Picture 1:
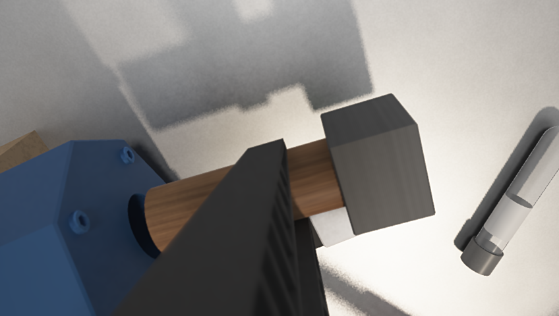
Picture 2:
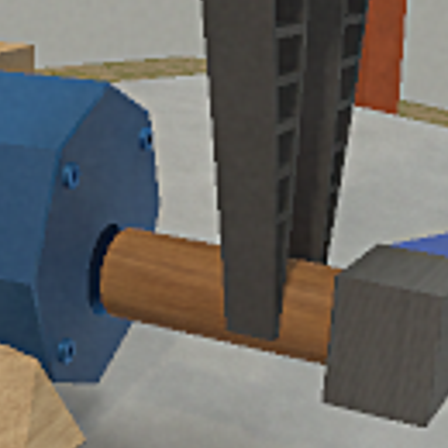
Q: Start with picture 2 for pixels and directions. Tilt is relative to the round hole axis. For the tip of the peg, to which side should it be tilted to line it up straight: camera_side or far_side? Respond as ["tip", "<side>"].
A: ["tip", "camera_side"]

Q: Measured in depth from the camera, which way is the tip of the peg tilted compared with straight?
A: Away from the camera

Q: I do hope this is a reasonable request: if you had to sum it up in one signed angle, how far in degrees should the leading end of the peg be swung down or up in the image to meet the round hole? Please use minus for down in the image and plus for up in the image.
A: -2°

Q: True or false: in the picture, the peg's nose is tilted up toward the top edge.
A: True

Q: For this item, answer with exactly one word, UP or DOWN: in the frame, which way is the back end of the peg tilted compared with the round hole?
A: DOWN
